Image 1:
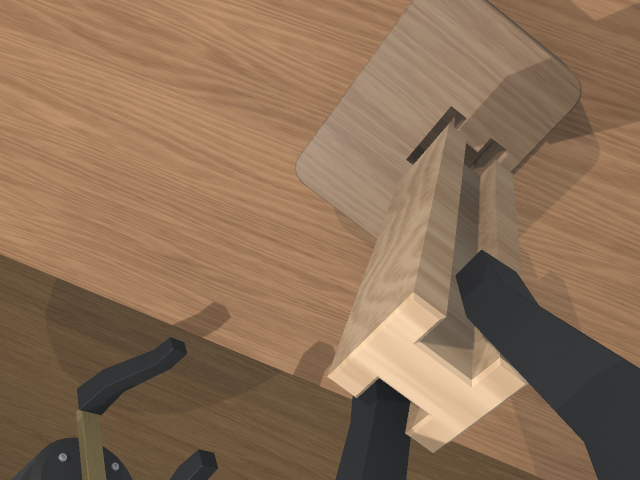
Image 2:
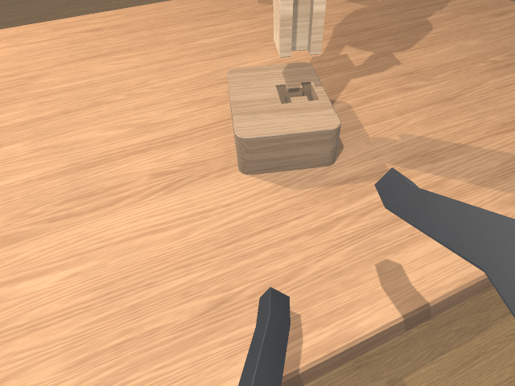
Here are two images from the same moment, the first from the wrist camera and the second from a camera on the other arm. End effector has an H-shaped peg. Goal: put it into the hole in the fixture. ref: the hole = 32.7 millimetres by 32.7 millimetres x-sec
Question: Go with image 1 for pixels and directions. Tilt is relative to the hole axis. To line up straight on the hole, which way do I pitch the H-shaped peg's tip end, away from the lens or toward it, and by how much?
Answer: Away from the lens, 2°
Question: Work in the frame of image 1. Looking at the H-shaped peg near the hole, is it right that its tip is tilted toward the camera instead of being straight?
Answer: Yes
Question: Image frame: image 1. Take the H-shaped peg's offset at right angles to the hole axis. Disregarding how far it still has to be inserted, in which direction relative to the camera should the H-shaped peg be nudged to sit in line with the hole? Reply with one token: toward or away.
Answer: away
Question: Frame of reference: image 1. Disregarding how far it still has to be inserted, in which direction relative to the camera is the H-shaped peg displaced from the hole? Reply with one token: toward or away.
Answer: toward
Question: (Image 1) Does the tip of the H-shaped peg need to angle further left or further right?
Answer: Further left
